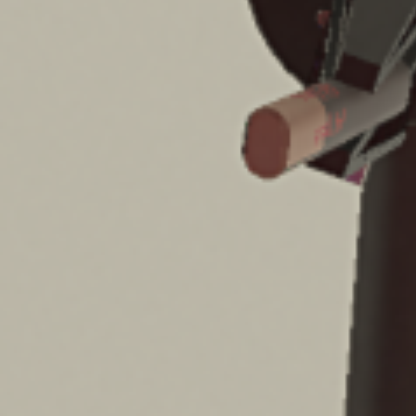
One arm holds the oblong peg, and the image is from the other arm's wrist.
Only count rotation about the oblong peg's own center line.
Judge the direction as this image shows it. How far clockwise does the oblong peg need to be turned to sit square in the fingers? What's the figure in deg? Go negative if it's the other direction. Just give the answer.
+11

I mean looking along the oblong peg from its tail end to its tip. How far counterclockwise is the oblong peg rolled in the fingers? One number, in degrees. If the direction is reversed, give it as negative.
-11
